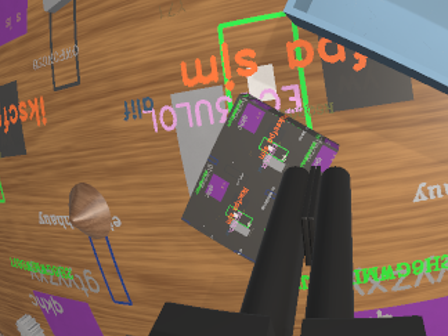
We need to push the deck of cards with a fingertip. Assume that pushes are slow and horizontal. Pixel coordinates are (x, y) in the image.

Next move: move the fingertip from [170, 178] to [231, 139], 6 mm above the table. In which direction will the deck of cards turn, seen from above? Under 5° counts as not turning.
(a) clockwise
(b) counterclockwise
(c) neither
a
